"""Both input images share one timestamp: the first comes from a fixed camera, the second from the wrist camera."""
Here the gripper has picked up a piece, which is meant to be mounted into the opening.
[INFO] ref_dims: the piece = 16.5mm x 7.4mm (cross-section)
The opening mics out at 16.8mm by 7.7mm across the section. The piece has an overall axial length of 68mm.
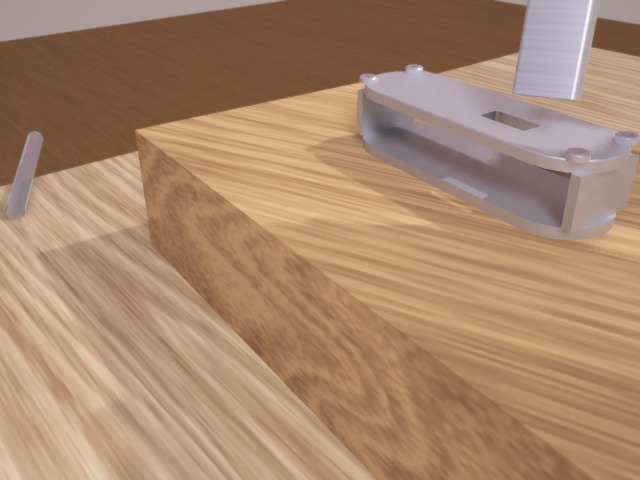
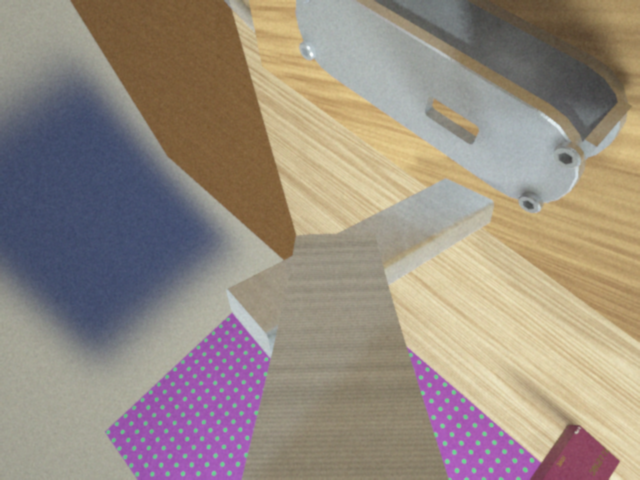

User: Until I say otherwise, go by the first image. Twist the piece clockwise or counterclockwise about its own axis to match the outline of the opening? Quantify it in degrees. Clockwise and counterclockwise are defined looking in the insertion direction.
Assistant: 21 degrees clockwise
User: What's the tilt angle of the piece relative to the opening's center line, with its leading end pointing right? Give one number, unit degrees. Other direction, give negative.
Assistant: -2
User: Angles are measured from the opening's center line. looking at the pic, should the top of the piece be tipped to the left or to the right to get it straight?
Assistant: left
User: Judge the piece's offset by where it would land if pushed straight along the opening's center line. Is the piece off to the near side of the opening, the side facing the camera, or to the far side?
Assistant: near
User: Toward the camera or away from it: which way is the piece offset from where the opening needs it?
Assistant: Toward
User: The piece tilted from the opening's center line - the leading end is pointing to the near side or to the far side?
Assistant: near side
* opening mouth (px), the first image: x=509, y=120
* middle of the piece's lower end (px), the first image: x=545, y=97
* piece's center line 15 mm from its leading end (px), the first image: x=556, y=38
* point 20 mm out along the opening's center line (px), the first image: x=519, y=51
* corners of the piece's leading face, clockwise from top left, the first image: x=510, y=93, x=575, y=99, x=581, y=101, x=518, y=95
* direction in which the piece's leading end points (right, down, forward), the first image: [-0.12, 0.97, 0.19]
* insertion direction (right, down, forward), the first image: [0.01, 0.88, 0.48]
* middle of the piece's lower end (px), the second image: x=465, y=200
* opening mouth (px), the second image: x=450, y=120
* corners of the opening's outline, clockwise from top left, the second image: x=428, y=95, x=480, y=128, x=472, y=146, x=423, y=114
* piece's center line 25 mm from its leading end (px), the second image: x=400, y=237
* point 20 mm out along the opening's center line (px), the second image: x=403, y=165
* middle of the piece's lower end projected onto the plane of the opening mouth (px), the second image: x=493, y=171
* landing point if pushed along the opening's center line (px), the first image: x=538, y=142
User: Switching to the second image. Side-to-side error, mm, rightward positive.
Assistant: 18 mm
